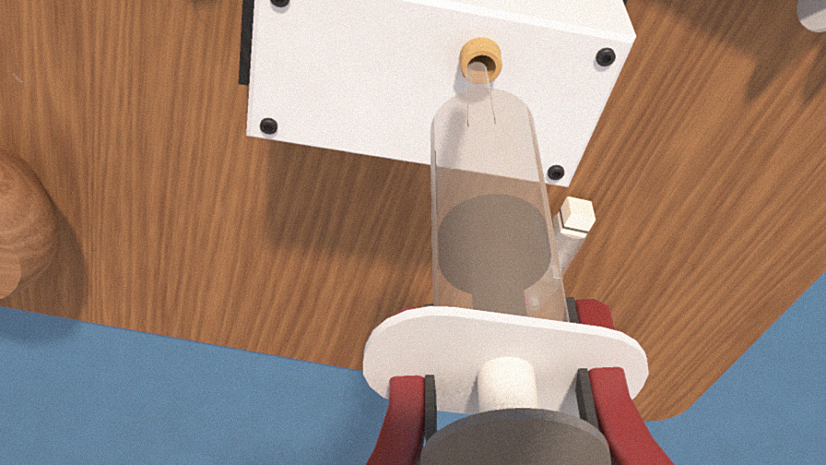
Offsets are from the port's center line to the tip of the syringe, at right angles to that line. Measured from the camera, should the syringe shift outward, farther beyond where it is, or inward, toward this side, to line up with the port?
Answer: Outward
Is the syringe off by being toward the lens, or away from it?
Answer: Toward the lens, 3.1 mm.
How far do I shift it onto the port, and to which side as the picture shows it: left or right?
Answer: 1.2 mm to the right
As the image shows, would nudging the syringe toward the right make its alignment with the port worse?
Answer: No
